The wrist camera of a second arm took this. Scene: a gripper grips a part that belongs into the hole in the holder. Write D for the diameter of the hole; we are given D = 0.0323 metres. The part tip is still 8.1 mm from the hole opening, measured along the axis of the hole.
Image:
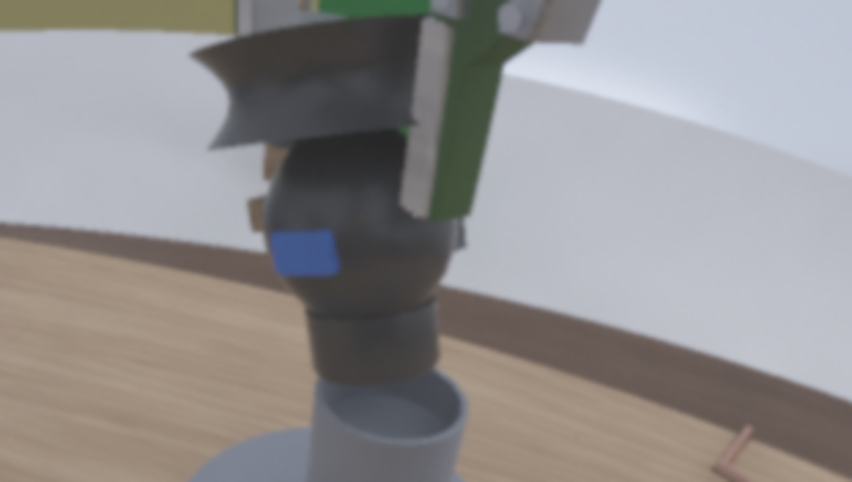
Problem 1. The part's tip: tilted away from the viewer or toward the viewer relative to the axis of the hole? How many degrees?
15° toward

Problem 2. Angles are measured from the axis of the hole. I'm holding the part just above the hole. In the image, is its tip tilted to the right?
Yes

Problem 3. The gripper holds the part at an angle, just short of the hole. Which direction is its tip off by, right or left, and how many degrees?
Right, 14 degrees

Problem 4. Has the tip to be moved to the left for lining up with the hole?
No

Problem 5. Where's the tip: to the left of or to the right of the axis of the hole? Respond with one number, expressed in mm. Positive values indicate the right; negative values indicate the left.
-4.4

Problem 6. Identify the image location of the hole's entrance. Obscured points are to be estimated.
(392, 395)

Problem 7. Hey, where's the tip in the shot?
(377, 365)

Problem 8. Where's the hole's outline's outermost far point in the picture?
(397, 358)

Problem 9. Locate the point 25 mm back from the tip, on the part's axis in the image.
(363, 255)

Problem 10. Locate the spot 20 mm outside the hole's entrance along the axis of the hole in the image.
(404, 320)

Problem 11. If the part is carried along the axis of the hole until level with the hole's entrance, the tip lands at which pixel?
(372, 395)

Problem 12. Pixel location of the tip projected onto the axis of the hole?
(397, 366)

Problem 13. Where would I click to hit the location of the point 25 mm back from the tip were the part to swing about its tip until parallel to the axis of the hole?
(391, 265)

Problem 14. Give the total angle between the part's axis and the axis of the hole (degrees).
21
